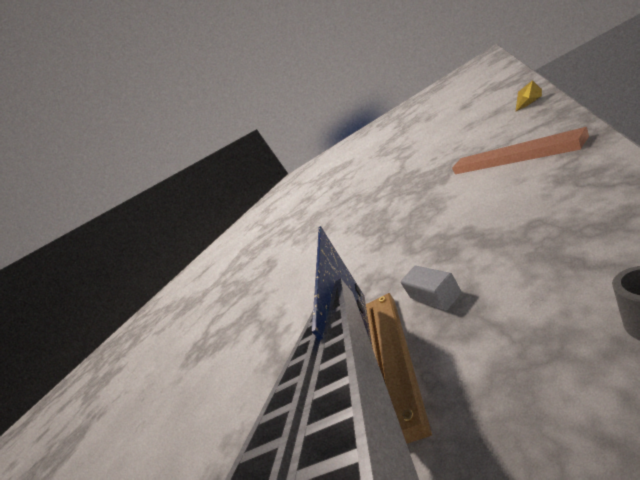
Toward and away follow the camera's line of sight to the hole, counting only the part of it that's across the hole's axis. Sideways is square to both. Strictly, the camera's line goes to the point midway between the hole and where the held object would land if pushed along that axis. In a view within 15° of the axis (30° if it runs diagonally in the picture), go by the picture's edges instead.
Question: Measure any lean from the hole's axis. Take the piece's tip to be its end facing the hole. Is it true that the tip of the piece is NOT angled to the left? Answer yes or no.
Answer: no
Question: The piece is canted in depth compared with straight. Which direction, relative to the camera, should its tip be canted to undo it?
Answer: Toward the camera
